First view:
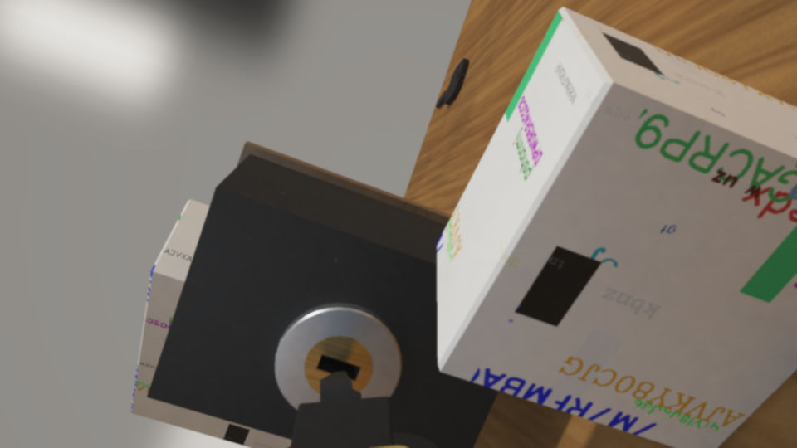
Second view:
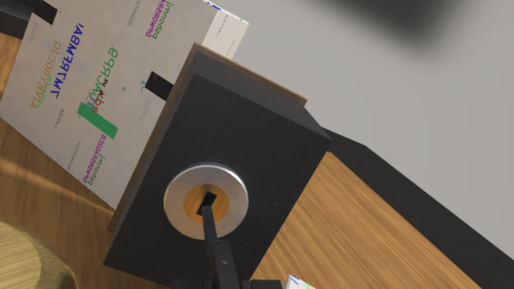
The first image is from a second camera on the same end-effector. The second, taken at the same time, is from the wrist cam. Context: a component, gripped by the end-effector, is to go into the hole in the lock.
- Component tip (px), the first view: (340, 377)
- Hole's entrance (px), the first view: (338, 367)
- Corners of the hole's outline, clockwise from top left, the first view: (321, 354), (361, 367), (355, 381), (316, 368)
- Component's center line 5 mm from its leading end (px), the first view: (340, 388)
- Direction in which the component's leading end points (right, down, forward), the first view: [-0.11, -0.16, 0.98]
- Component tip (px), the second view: (206, 211)
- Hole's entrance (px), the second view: (206, 204)
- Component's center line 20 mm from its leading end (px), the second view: (213, 255)
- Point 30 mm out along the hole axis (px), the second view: (207, 267)
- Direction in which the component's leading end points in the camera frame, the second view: [-0.19, -0.38, 0.90]
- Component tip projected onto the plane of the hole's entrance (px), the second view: (205, 205)
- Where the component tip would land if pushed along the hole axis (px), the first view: (340, 368)
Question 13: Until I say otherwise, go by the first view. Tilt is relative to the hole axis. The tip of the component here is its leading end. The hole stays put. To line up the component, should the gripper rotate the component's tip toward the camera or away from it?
Rotate the tip 5° toward the camera.
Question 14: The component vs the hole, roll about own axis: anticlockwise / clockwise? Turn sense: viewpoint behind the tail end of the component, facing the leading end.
Anticlockwise
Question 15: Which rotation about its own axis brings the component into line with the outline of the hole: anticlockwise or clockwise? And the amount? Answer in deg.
25 deg clockwise
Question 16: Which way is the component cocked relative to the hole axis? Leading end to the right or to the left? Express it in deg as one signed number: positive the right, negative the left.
-2
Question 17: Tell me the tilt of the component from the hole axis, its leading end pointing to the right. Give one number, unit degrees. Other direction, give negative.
-2
